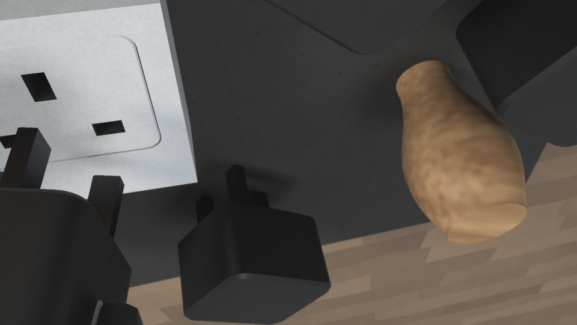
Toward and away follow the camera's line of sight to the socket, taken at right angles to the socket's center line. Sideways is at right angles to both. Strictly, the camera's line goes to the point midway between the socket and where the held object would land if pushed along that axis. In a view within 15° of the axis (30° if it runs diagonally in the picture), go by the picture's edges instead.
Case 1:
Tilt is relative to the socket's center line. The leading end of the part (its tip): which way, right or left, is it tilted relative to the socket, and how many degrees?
Right, 11°
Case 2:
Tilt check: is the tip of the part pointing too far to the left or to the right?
right
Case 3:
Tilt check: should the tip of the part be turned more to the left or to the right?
left
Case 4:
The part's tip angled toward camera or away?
toward
